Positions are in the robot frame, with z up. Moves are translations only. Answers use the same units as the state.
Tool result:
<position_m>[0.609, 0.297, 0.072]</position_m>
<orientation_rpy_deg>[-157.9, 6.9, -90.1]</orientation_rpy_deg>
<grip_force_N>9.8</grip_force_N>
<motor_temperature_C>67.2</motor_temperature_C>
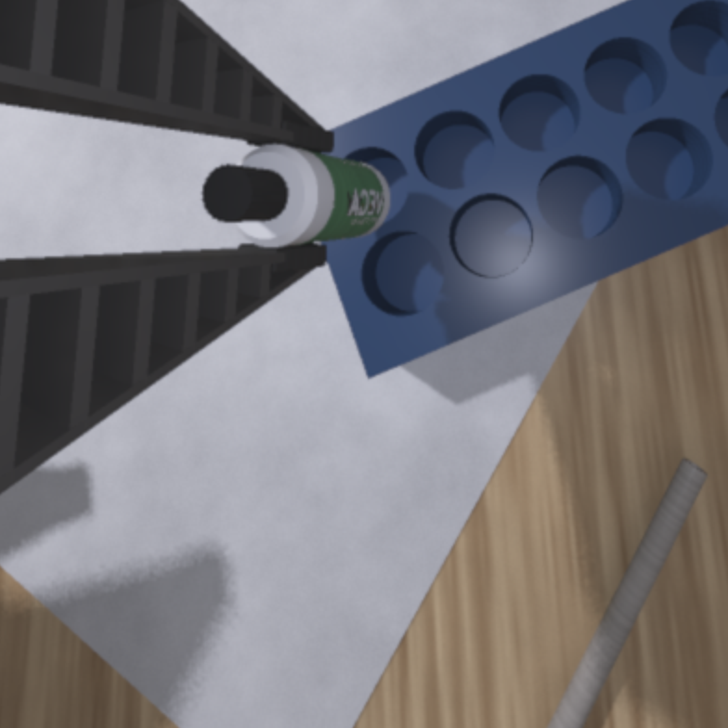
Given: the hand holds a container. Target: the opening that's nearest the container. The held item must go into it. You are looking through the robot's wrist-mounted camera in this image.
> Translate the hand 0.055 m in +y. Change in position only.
[0.000, 0.055, 0.000]
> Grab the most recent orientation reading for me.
[-157.9, 6.9, -90.1]
